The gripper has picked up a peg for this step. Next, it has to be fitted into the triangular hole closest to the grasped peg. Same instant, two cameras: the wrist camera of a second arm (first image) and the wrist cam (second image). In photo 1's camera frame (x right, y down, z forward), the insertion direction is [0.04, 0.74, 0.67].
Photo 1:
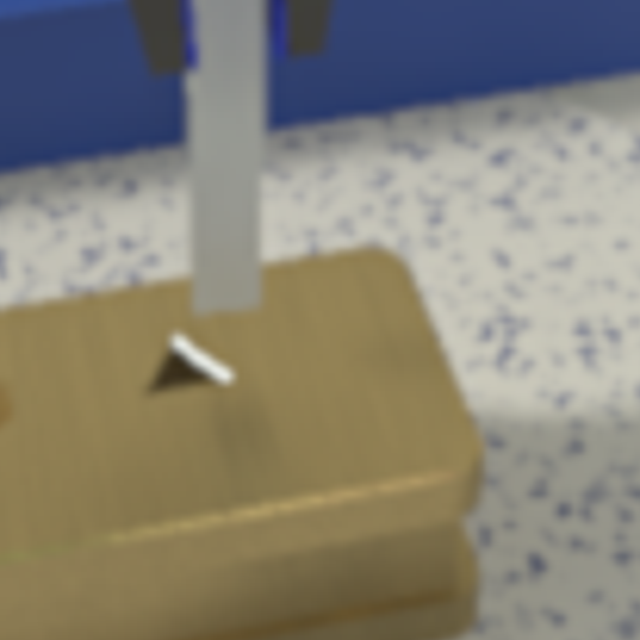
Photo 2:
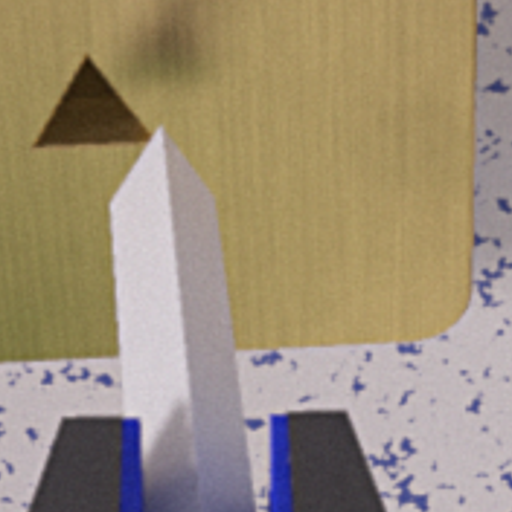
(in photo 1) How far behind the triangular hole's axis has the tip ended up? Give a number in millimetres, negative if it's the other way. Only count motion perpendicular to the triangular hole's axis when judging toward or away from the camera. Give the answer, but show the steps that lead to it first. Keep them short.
Photo 1: tip at (223, 298), triangular hole at (181, 370)
Photo 2: tip at (162, 175), triangular hole at (92, 116)
Let g be the gap along the axis, d the offset away from photo 1's camera, and s the offset to the right in photo 1
s ≈ 5.5 mm
In photo 1 it looks 7.6 mm out along the axis: 0.75 g + 0.66 d - 0.01 s = 7.6
In photo 2 it looks 4.2 mm out along the axis: 0.54 g - 0.84 d - 0.01 s = 4.2
Solving: g = 9.4 mm, d = 1.0 mm
Answer: 1.0

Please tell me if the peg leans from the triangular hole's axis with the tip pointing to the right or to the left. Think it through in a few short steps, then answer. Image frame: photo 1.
Tip at (223, 298)
30 mm back along its center line: (222, 71)
If it were straight, that would be at (203, 73)
The difference has a component of 18.9 px to the right
At about 9.71 px/mm, that's 18.9 / 9.71 = 1.9 mm
Its back end leans asin(1.9 / 30) = 4° that way, so its tip points to the left
Answer: Left

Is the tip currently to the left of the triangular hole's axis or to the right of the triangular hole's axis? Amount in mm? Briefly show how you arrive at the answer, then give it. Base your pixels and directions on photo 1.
Tip at (223, 298), triangular hole at (181, 370)
Gap along the axis ≈ 9.3 mm
Pushed straight in, it lands at (228, 360)
Its miss has a component of 47.7 px to the right
Scale that way ≈ 8.63 px/mm
Offset = 47.7 / 8.63 = 5.5 mm
Answer: Right, 5.5 mm
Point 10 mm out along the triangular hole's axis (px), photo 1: (174, 303)
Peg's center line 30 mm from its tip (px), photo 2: (188, 435)
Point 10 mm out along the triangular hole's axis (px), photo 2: (87, 188)
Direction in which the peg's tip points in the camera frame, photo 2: [-0.15, -0.51, 0.85]
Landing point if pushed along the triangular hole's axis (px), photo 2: (163, 110)
